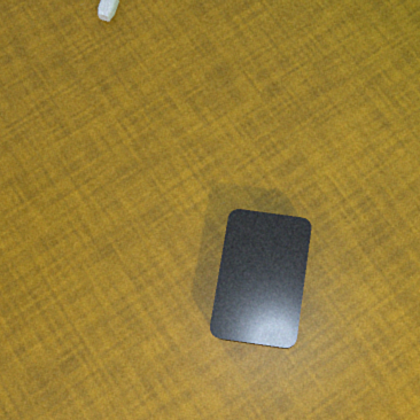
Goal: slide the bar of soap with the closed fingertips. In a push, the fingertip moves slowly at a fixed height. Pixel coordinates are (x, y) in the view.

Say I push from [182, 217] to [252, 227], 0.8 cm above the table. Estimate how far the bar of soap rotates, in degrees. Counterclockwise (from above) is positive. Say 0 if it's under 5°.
-20

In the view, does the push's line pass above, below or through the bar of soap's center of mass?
Above it

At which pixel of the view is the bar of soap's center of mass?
[262, 279]

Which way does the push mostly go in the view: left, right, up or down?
right
